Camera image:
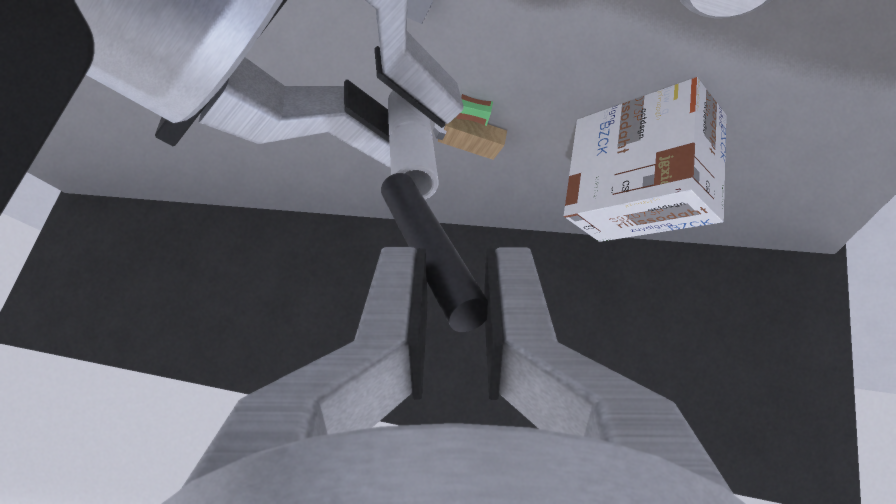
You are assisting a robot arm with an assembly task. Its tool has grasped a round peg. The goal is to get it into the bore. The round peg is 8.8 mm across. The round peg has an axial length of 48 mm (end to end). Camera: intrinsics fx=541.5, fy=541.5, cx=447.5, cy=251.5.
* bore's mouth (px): x=415, y=184
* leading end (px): x=397, y=187
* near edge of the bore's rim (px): x=414, y=170
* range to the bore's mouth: 14.4 cm
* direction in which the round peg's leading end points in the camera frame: [-0.36, -0.59, 0.72]
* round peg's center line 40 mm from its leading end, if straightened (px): x=404, y=311
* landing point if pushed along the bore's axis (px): x=396, y=180

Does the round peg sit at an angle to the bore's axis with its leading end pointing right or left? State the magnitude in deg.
left, 15°

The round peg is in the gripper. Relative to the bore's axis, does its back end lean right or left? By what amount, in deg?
right, 15°

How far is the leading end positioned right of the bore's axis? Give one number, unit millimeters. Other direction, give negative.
-5

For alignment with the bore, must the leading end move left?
no

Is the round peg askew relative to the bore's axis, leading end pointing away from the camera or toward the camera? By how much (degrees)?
away, 6°

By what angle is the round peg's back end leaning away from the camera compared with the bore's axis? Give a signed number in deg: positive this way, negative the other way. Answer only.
-6

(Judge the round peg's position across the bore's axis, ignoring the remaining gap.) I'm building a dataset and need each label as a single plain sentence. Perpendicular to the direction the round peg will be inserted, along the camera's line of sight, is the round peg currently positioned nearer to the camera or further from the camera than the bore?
It is positioned nearer to the camera.

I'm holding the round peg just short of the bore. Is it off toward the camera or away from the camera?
It's off toward the camera.
